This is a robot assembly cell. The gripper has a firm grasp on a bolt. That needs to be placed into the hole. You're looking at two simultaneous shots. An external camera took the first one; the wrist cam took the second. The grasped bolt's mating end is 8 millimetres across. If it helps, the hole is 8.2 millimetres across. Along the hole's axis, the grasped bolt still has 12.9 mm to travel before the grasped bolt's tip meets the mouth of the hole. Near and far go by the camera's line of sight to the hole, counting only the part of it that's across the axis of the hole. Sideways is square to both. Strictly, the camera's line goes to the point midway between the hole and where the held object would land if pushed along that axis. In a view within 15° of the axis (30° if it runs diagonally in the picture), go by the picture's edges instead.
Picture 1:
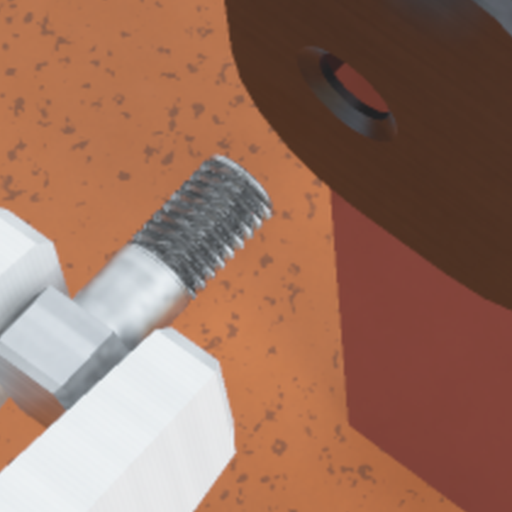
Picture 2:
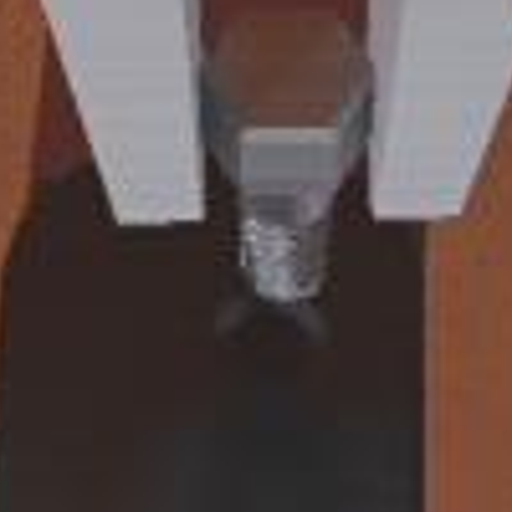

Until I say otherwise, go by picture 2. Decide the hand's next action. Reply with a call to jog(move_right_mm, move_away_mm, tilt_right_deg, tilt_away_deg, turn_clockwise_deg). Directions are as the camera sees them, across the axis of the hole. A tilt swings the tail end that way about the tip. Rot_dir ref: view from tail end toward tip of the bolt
jog(-1.5, 0.0, 0, 1, 0)
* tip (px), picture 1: (242, 184)
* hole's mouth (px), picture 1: (346, 94)
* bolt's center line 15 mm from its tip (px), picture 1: (131, 301)
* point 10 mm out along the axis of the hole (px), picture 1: (276, 170)
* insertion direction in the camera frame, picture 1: [0.61, -0.72, 0.33]
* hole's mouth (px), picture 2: (268, 340)
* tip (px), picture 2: (284, 265)
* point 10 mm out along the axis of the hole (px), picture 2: (268, 283)
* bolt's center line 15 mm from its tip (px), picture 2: (286, 166)
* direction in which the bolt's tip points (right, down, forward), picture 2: [0.01, 0.41, 0.91]
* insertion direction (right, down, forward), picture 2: [0.01, 0.43, 0.90]
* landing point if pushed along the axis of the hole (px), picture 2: (283, 340)
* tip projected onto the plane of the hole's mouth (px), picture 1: (333, 86)
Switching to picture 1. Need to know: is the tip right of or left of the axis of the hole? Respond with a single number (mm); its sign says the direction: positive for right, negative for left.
-1.4
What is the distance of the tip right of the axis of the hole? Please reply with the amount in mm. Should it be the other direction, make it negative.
-1.4
